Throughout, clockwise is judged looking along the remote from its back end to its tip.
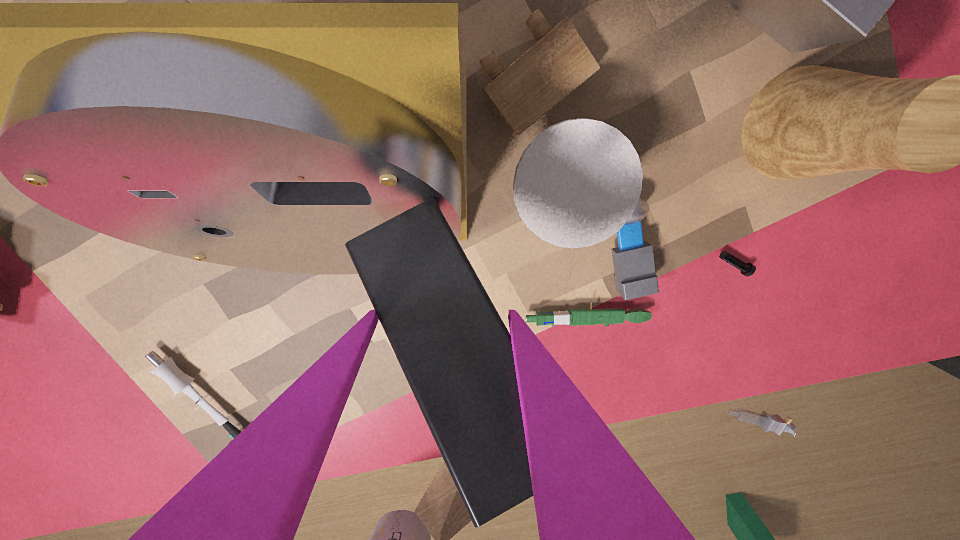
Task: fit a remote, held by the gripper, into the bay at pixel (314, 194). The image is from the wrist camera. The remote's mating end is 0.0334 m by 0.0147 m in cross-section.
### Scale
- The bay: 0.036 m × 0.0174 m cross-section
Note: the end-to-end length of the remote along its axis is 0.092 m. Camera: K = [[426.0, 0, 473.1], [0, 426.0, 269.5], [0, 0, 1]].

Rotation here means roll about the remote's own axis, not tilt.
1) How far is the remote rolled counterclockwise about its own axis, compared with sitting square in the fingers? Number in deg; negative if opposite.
6
